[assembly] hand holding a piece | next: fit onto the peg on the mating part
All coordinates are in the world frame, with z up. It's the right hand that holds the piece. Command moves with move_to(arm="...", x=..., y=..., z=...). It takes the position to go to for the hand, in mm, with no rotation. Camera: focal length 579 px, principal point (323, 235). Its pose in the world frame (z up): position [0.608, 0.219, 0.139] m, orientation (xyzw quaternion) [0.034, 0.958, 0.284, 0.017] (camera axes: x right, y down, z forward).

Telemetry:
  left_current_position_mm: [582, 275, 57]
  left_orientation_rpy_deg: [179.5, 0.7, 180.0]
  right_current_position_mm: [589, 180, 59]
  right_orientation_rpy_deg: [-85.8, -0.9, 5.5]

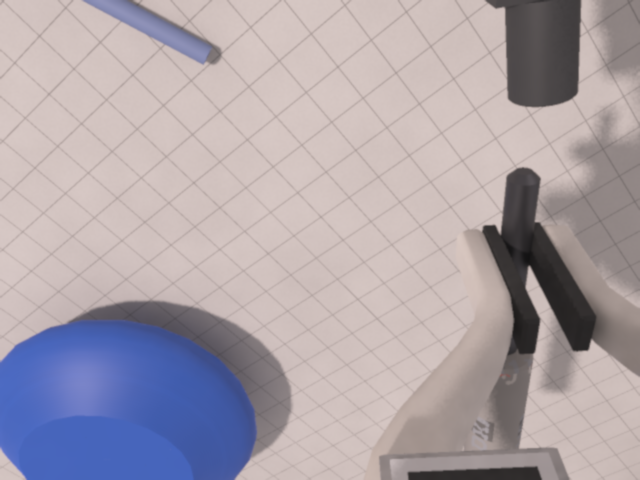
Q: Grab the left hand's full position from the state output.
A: [582, 275, 57]
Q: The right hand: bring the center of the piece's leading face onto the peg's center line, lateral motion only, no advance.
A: move_to(arm="right", x=590, y=180, z=60)
